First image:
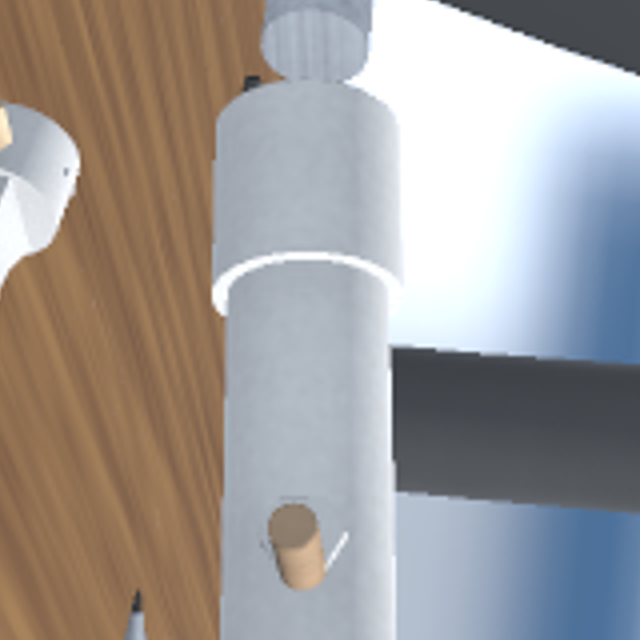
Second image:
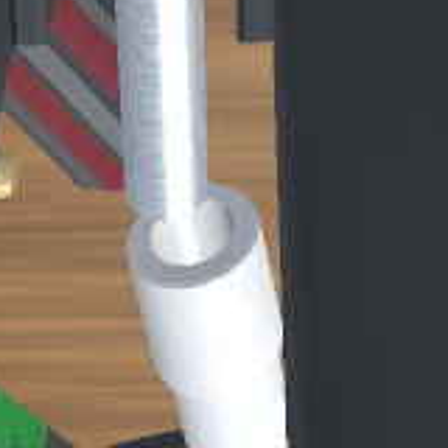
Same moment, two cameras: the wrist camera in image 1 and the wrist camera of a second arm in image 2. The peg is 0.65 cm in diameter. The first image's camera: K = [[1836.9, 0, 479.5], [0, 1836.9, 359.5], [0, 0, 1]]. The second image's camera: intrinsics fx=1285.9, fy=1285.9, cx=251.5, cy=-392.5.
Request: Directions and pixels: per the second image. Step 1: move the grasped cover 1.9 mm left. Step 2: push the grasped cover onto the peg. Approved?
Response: Not yet. Swing the grasped cover's rear end 9 deg left and 5 deg to the far side, pivoting on its leading end. Then make that move, and slide it straight on.
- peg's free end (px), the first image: (314, 49)
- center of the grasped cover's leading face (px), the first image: (308, 127)
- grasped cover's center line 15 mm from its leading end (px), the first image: (308, 356)
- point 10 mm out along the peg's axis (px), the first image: (299, 176)
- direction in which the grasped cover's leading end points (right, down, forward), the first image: [-0.04, -0.91, 0.42]
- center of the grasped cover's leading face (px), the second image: (192, 230)
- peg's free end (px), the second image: (166, 188)
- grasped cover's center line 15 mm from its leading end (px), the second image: (226, 374)
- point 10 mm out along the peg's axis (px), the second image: (170, 281)
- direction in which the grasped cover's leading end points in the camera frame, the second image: [-0.18, -0.94, -0.29]
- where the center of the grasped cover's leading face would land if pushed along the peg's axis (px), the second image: (190, 187)
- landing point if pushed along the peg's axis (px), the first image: (315, 70)
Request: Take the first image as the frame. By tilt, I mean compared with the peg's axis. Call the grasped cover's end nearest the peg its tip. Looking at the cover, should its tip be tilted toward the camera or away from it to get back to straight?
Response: away
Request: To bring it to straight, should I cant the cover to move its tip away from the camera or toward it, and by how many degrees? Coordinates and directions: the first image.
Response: Tip away from the camera, 9°
